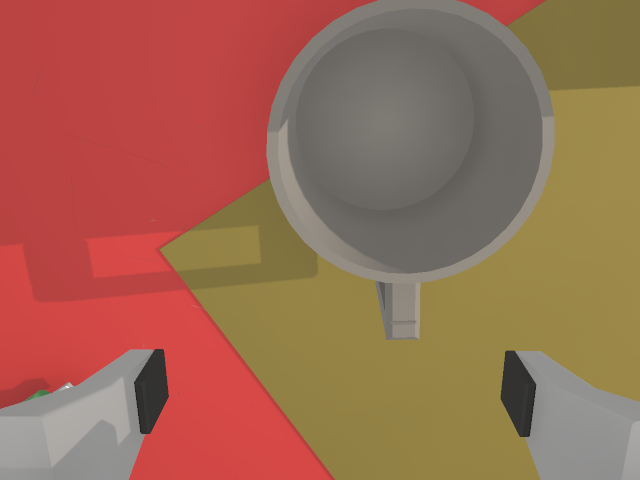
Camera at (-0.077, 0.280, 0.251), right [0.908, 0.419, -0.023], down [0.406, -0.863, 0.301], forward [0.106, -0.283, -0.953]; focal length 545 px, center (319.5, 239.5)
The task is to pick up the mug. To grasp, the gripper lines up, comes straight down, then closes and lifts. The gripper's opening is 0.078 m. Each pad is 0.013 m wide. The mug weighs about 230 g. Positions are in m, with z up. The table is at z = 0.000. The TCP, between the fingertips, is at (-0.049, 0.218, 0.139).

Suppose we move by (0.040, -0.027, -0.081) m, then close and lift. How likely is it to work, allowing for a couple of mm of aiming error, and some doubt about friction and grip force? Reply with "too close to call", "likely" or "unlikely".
unlikely
